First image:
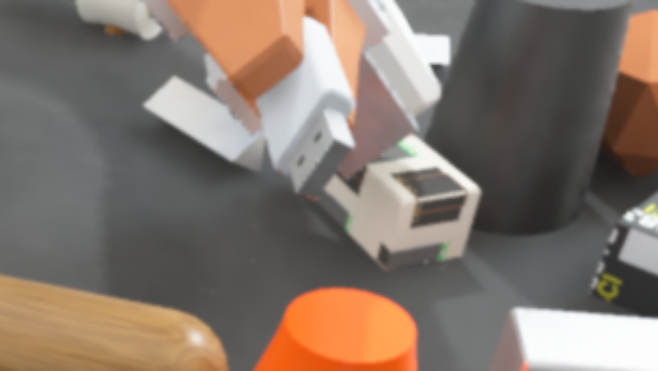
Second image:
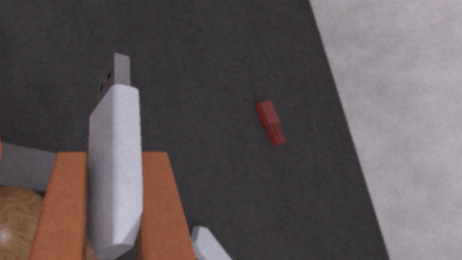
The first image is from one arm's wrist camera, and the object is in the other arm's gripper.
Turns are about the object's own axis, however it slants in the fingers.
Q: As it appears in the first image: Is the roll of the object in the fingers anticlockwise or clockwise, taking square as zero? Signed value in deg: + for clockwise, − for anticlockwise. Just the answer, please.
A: -23
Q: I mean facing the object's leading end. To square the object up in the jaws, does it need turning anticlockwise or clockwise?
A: clockwise
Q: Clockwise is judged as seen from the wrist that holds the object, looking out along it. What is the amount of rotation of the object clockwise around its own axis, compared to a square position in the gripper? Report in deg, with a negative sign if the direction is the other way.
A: +23
